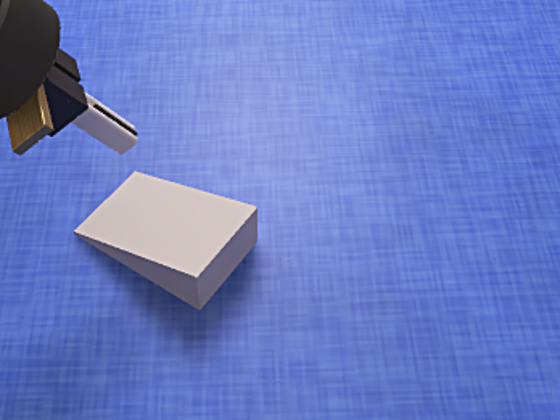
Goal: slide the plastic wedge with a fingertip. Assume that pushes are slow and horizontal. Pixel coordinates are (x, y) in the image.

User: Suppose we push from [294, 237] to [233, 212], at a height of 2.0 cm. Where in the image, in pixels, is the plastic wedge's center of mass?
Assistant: [181, 236]

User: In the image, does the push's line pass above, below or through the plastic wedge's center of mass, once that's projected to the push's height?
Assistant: Above it

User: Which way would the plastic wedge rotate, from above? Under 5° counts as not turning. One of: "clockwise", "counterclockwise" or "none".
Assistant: counterclockwise
